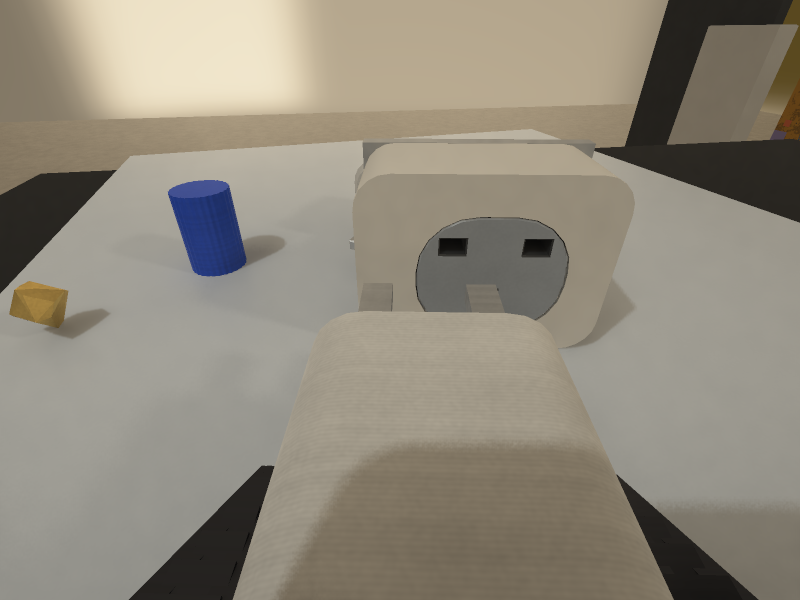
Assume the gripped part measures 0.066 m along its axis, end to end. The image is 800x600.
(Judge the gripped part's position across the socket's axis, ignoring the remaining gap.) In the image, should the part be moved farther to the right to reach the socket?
Yes

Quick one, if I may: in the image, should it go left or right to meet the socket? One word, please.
right
